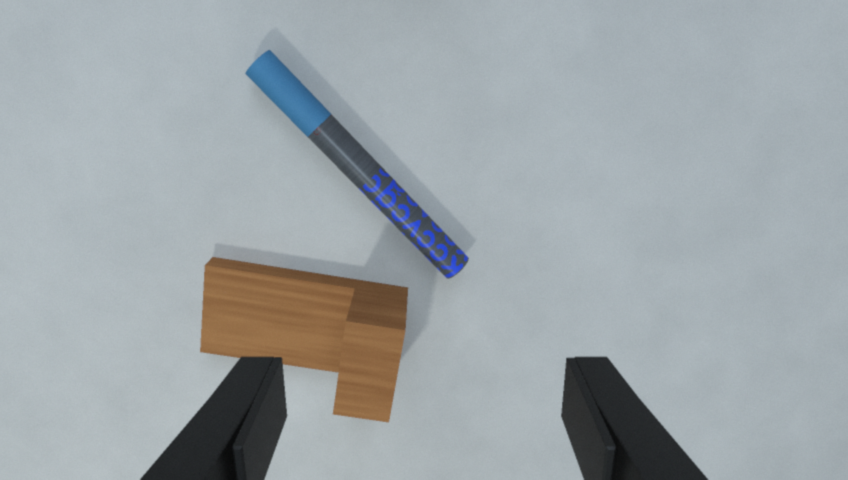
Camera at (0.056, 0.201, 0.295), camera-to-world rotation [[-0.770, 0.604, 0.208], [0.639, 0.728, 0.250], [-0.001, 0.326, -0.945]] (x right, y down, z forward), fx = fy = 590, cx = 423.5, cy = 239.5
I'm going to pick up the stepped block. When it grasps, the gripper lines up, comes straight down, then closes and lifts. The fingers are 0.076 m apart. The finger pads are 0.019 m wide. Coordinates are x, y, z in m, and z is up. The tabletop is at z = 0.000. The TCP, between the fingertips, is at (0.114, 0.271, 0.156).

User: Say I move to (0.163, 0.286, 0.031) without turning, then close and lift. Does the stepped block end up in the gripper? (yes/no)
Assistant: yes
